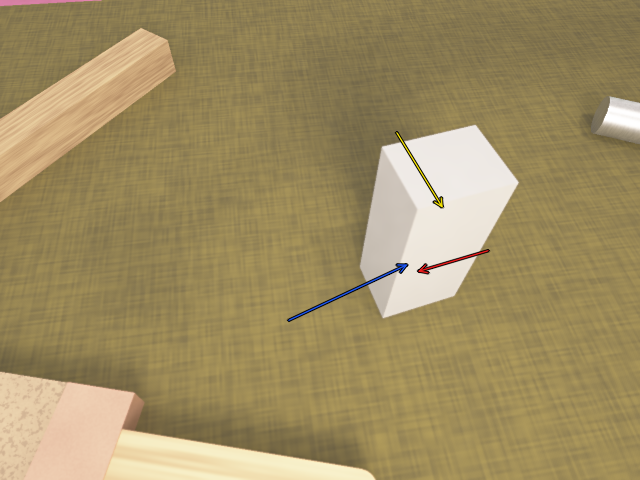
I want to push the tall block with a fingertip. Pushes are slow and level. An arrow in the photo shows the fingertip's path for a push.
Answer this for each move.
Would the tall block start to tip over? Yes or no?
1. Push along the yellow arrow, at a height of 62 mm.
Yes
